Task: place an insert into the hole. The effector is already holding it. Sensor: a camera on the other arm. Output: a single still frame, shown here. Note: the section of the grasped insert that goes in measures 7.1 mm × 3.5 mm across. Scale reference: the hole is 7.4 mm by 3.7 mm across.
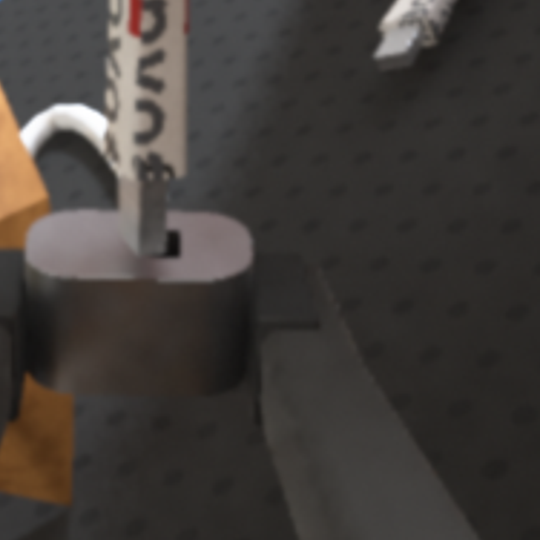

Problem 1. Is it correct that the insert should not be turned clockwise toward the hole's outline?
No

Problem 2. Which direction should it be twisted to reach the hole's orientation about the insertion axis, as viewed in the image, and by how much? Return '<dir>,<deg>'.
clockwise,20

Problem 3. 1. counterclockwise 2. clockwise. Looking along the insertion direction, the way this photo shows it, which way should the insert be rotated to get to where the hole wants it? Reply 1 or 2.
2

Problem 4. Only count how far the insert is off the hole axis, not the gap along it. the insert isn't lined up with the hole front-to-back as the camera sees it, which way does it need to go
back, away from the camera

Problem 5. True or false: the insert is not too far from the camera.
True

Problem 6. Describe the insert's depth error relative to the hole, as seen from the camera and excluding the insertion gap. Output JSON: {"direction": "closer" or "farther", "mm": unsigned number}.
{"direction": "closer", "mm": 3.6}

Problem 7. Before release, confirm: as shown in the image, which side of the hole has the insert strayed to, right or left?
Left

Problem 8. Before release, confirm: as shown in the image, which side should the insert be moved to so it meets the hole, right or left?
Right

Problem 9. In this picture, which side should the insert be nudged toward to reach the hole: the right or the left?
It should be nudged toward the right.
